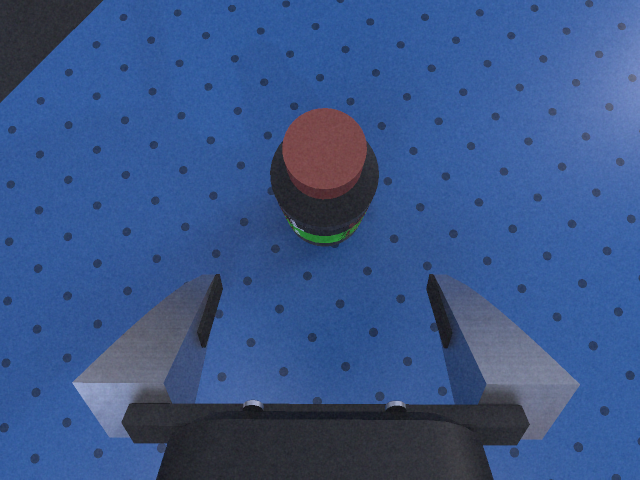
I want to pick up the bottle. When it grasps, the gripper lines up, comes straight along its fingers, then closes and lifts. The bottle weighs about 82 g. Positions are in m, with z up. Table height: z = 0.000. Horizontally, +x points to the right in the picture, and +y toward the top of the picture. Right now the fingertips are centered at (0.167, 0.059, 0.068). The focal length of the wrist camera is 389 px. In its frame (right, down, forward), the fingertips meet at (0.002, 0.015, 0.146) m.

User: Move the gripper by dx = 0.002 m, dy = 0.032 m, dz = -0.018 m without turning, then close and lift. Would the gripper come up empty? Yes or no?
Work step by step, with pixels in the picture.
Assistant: Open fingertips: (239, 207) and (417, 206)
Their height above the table: 0.050 m
Way in: clear.
The fingers overlap it by 0.018 m from their tips.
Width at the pads: 0.039 m
Once gripped, the pads press on it about 25° from head-on.
Weight: about 82 g
Center of mass: (324, 189)
The pads can hold that.
Answer: No
